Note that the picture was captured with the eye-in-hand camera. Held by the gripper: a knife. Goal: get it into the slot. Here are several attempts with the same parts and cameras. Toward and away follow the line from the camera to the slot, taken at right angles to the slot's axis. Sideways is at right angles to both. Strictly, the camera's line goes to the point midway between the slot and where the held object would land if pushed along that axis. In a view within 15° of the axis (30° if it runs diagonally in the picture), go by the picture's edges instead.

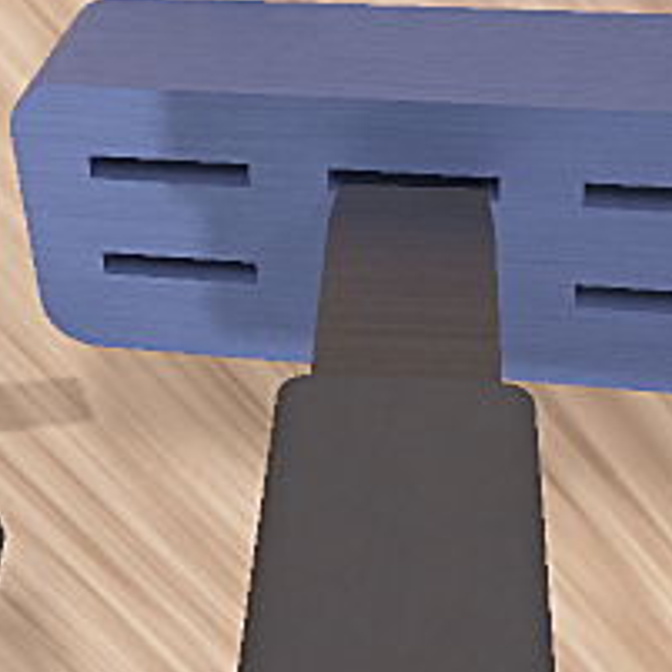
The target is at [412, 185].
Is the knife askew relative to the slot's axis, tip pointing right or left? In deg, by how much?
Left, 6°
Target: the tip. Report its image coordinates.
[412, 189]
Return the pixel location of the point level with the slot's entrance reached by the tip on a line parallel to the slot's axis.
[413, 185]

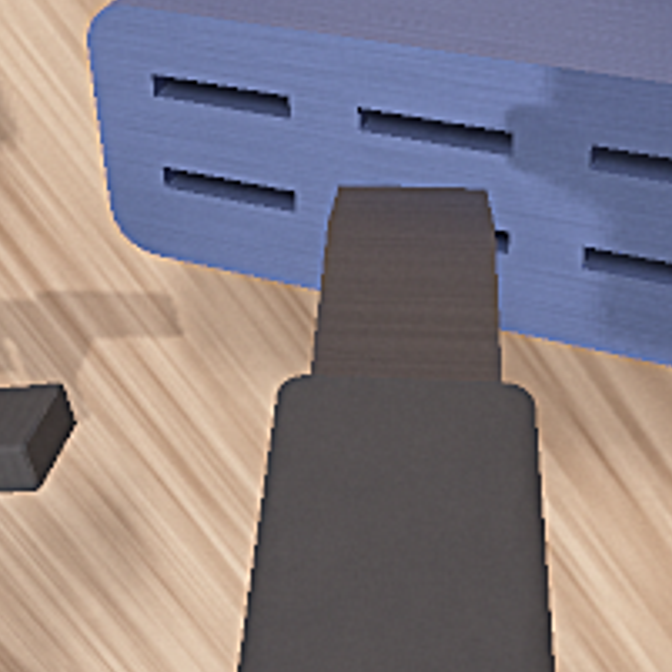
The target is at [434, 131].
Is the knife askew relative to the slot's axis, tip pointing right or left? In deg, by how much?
Left, 17°
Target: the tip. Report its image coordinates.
[412, 189]
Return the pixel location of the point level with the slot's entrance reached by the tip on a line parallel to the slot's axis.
[451, 136]

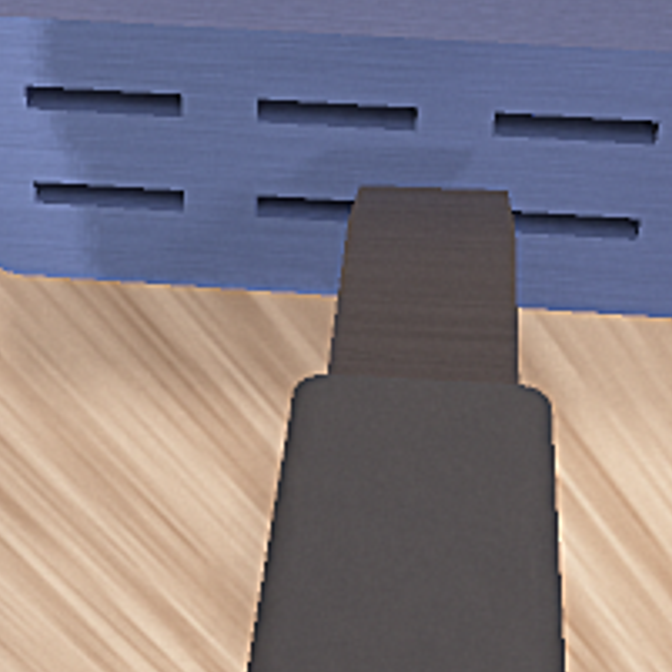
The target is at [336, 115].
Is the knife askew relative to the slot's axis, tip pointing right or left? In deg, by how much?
Right, 1°
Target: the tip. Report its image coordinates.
[433, 191]
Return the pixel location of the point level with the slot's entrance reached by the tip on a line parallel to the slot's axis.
[434, 122]

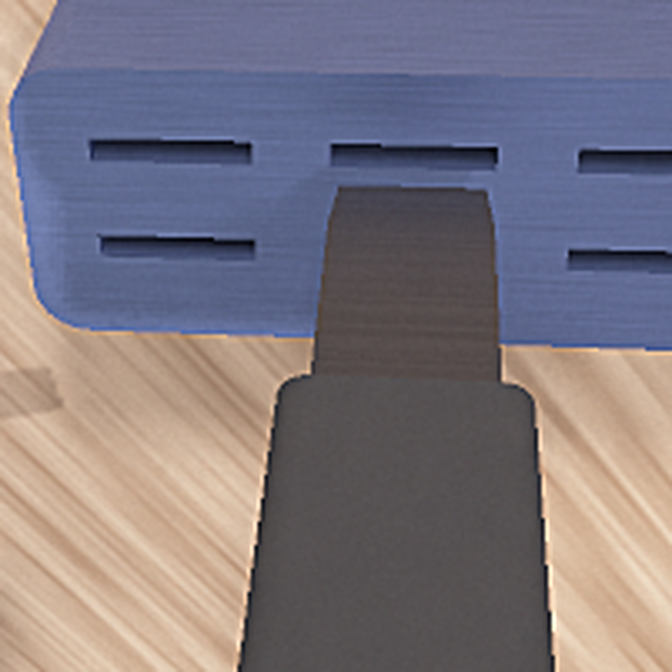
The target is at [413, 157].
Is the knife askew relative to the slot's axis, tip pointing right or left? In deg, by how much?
0°
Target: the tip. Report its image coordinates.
[412, 189]
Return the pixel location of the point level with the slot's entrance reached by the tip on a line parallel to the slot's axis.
[413, 157]

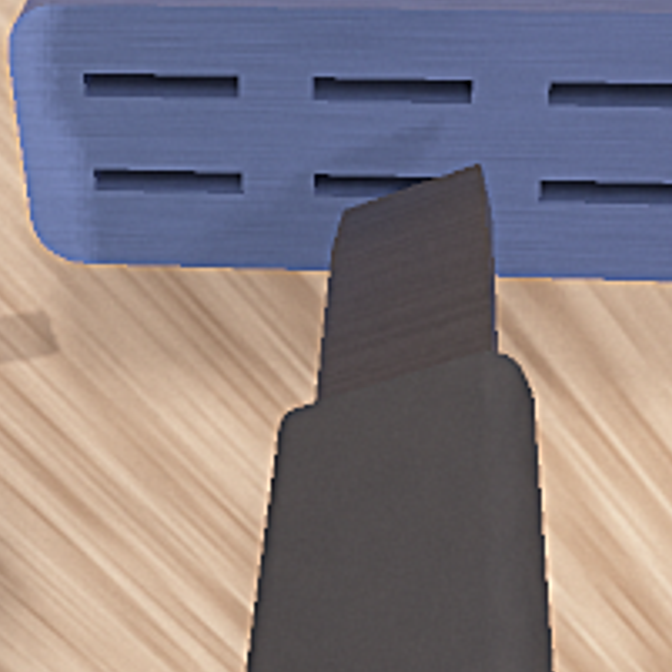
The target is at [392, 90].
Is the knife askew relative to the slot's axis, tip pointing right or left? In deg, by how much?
0°
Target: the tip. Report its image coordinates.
[411, 189]
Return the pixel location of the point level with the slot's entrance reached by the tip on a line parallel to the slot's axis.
[414, 107]

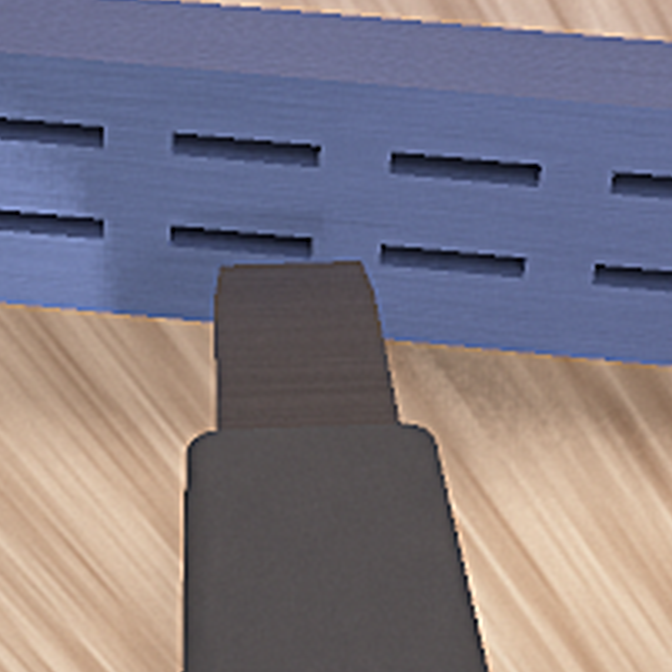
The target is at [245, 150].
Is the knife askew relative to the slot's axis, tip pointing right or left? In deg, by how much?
Left, 7°
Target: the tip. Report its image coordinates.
[290, 266]
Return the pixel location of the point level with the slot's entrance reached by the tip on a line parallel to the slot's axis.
[305, 170]

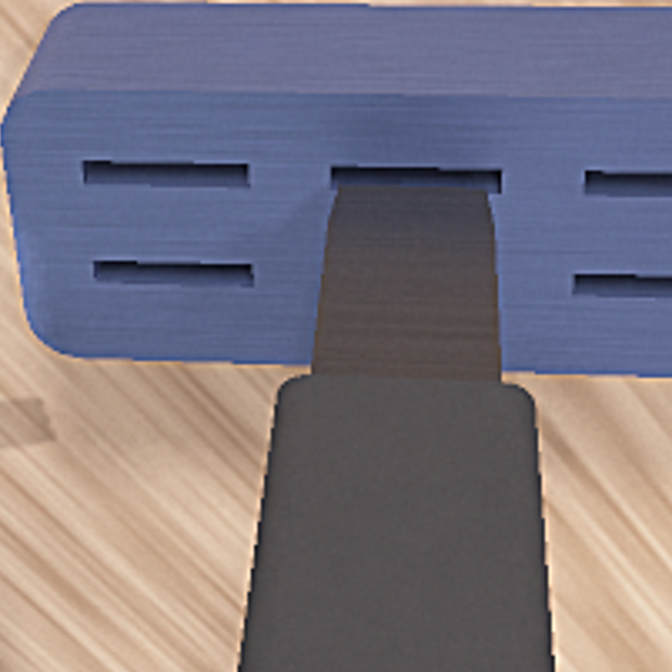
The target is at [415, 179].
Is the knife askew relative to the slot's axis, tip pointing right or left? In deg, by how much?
0°
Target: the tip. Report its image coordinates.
[412, 189]
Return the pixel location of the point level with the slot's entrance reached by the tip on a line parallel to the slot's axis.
[412, 181]

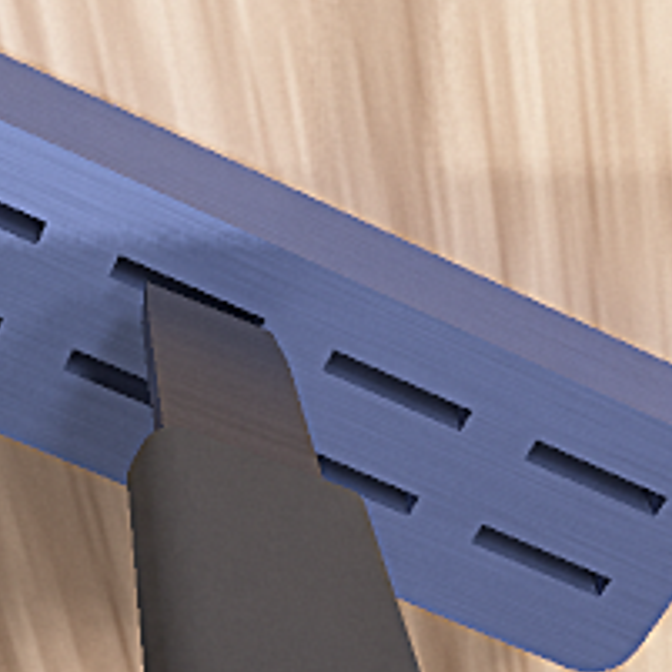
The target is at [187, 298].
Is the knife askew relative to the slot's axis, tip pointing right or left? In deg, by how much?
Left, 7°
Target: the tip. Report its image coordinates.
[209, 310]
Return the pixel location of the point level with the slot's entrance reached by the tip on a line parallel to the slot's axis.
[209, 299]
